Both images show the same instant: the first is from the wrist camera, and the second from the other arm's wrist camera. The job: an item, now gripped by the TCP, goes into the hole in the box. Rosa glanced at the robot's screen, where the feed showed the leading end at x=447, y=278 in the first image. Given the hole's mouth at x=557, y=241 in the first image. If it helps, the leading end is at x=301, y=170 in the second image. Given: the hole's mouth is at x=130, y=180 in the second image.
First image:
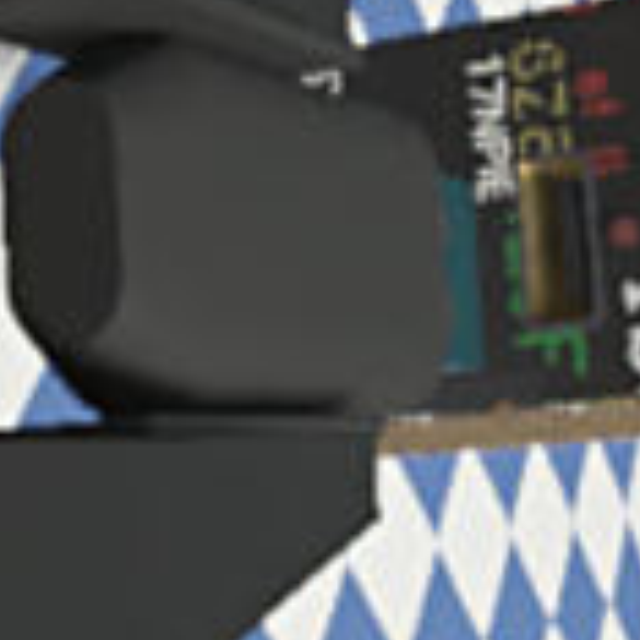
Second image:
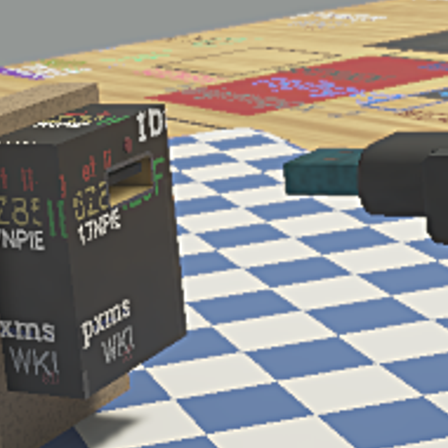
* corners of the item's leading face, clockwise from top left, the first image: x=409, y=190, x=474, y=181, x=485, y=368, x=420, y=373
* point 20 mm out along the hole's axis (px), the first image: x=459, y=218
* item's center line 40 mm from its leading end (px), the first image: x=123, y=224
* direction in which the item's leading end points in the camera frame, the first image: [0.51, 0.02, 0.86]
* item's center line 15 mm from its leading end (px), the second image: x=403, y=172
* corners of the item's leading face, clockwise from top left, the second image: x=281, y=163, x=318, y=147, x=320, y=178, x=284, y=195
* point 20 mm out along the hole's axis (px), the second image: x=253, y=183
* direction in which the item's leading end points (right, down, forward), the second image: [-0.82, 0.01, 0.57]
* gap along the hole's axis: 25.4 mm
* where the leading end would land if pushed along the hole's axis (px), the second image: x=145, y=167
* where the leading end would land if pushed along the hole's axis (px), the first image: x=573, y=299
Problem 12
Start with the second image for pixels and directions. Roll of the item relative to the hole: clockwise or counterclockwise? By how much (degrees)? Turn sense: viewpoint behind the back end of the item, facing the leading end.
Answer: clockwise, 1.4°
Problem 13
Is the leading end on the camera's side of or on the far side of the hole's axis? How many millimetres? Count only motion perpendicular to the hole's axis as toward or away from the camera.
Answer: far side, 4.2 mm
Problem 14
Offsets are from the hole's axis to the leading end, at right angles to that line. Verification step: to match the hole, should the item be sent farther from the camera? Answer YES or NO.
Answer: NO
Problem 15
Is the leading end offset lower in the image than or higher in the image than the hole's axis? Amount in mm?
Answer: higher, 1.9 mm
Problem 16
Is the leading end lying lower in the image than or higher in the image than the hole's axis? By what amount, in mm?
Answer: higher, 1.9 mm
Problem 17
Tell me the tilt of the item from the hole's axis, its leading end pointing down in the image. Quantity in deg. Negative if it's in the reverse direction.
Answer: 0.0
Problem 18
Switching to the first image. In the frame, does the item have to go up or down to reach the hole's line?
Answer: It has to go up in the frame.
